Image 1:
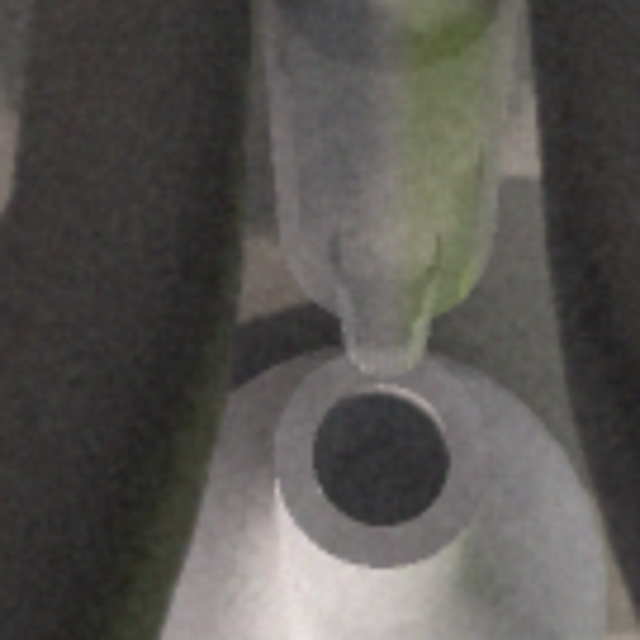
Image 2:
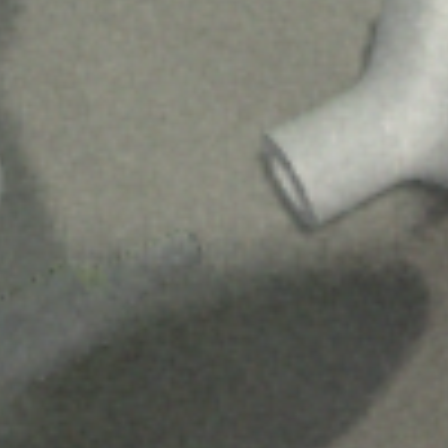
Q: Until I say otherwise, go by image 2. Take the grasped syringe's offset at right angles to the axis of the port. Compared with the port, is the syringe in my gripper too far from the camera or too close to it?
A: It's too far from the camera.
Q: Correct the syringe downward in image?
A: No
